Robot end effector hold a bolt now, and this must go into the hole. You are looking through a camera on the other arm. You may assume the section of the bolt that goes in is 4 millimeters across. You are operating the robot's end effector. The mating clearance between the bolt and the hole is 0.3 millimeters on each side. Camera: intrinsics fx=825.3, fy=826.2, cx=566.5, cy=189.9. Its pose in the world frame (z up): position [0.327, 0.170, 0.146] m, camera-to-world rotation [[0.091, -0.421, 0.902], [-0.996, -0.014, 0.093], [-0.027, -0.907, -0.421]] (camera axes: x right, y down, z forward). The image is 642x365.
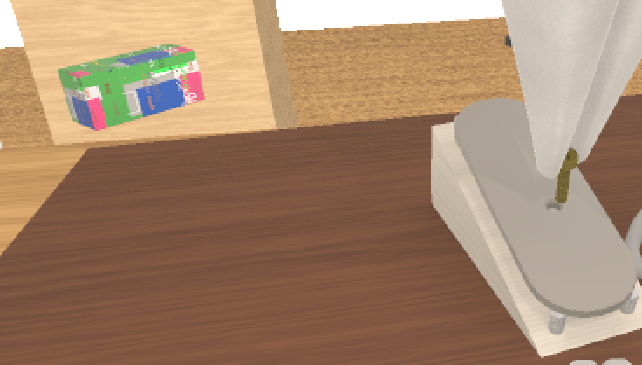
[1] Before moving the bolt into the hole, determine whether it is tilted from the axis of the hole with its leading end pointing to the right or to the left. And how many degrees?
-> right, 1°
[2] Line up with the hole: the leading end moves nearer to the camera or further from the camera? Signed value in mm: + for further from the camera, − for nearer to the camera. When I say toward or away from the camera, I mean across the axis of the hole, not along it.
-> 0
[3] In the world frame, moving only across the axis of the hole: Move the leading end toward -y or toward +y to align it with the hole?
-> +y
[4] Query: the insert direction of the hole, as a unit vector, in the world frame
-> [0.30, 0.17, -0.94]
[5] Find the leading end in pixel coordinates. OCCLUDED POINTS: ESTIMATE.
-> (561, 198)
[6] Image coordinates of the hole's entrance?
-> (553, 205)
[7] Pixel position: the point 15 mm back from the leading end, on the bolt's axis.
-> (565, 165)
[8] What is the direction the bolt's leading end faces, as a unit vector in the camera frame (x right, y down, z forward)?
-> [-0.09, 0.71, 0.70]
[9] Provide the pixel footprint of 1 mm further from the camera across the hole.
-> 2.1
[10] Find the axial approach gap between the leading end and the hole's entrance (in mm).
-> 4 mm
